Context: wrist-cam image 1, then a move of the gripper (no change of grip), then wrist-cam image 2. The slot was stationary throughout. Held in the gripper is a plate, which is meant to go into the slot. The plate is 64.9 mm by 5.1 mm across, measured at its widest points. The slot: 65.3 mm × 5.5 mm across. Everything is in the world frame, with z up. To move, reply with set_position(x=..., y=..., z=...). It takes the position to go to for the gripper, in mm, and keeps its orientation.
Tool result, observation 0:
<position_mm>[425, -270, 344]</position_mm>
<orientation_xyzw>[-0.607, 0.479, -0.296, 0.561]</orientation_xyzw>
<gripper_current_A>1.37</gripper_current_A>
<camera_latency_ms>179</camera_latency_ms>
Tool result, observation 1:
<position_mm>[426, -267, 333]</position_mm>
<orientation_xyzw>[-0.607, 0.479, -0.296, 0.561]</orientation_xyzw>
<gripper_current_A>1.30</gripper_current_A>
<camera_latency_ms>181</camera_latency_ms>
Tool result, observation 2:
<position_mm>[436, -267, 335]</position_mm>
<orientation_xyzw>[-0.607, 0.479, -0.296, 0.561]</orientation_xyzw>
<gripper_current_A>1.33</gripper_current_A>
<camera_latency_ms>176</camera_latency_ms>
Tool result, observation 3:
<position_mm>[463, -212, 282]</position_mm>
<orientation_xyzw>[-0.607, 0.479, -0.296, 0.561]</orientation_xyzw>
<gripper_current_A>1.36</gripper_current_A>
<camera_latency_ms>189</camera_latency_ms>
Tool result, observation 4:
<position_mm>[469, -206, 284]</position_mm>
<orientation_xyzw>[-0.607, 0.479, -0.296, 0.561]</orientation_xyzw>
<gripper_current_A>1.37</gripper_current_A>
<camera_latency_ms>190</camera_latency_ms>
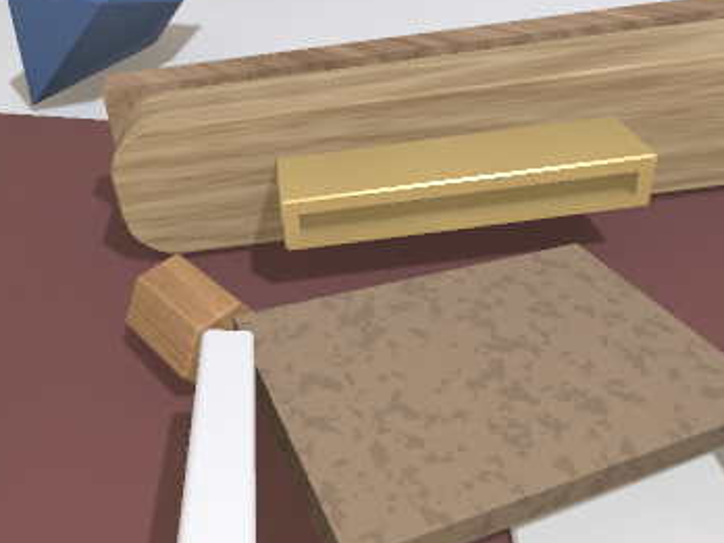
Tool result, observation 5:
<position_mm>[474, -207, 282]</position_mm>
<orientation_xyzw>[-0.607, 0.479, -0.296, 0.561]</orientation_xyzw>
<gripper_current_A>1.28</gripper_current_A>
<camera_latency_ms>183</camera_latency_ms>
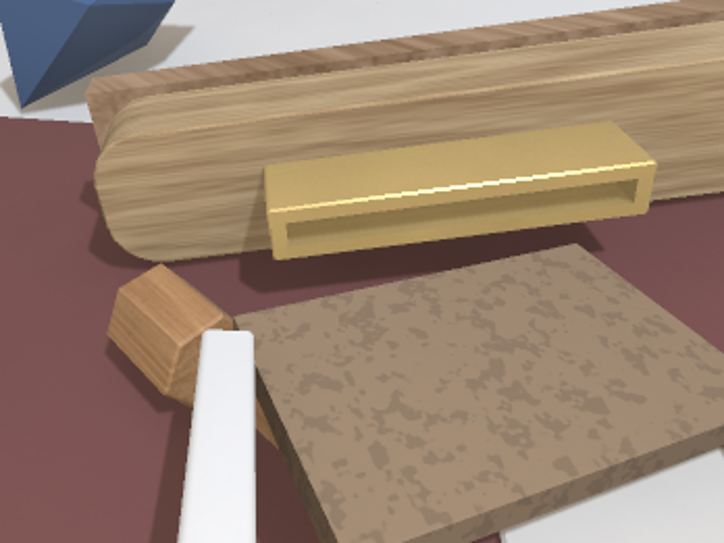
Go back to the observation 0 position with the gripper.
set_position(x=425, y=-270, z=344)

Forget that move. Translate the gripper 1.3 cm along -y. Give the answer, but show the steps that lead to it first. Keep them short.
Now at [474, -207, 282]
Move by [0, -13, 0]
x: 474 + 0 = 474
y: -207 - 13 = -220
z: 282 + 0 = 282
=> set_position(x=474, y=-220, z=282)
